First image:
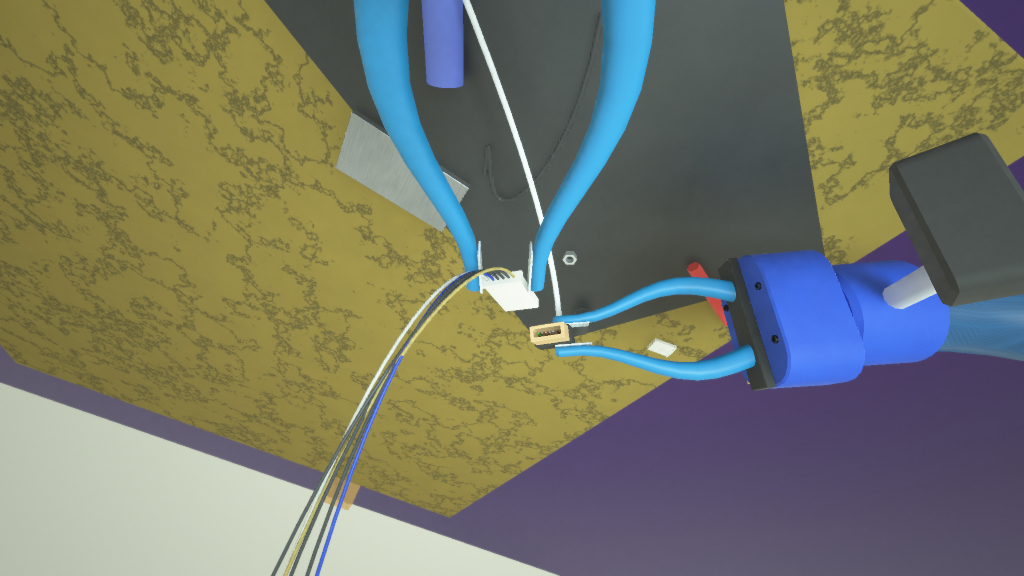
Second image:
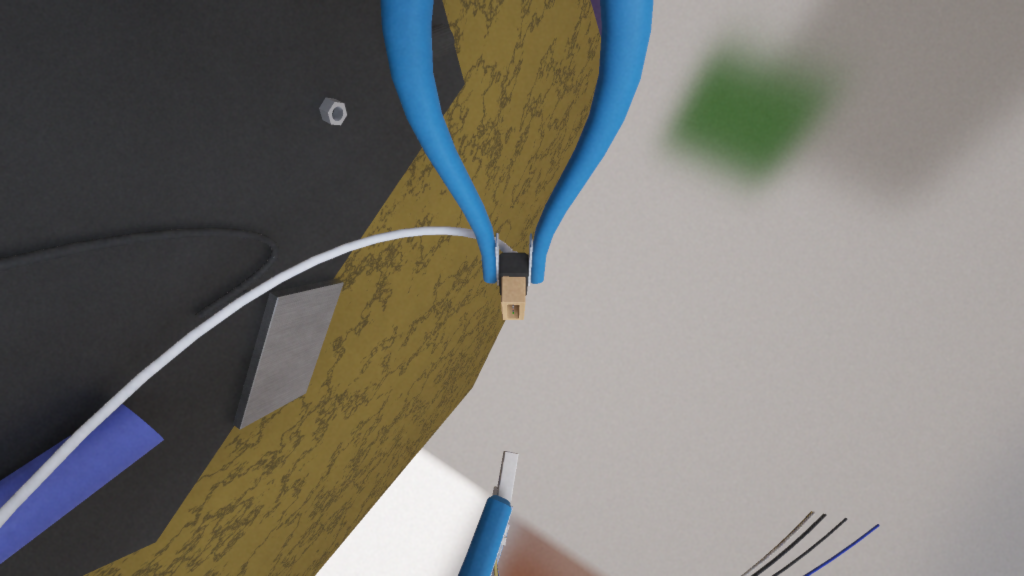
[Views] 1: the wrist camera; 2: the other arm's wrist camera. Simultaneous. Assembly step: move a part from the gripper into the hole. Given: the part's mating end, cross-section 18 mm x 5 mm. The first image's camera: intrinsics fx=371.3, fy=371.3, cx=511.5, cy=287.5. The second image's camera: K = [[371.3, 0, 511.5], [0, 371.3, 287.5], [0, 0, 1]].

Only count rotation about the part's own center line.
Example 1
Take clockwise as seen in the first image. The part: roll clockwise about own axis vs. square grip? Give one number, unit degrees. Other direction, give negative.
4
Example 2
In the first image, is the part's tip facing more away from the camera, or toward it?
away
